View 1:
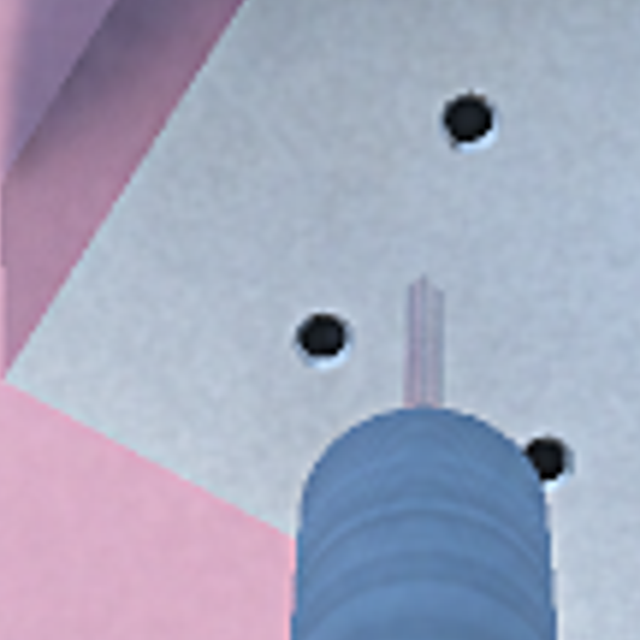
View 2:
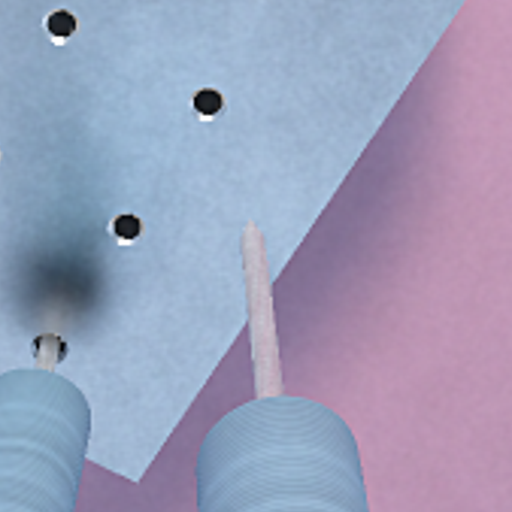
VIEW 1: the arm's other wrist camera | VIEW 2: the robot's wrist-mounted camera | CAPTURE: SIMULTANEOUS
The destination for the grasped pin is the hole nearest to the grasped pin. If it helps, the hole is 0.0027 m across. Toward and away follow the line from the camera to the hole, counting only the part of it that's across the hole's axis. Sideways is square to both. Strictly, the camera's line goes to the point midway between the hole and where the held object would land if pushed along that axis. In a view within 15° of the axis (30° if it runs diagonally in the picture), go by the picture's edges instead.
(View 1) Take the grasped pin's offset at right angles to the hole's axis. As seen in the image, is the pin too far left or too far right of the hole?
Too far left
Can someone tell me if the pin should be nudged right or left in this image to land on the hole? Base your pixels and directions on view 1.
It should be nudged right.
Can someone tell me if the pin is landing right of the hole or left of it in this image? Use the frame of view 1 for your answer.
It's landing left of it.
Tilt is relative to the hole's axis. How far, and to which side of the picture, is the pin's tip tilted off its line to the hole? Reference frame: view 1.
6° to the right
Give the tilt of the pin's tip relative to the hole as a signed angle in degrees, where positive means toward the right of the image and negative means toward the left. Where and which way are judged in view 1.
+6°
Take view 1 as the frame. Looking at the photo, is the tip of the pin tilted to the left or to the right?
To the right.
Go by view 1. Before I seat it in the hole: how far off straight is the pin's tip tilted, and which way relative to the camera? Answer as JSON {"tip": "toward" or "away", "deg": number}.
{"tip": "away", "deg": 2}
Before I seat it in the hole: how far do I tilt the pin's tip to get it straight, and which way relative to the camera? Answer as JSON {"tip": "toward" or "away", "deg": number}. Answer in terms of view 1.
{"tip": "toward", "deg": 2}
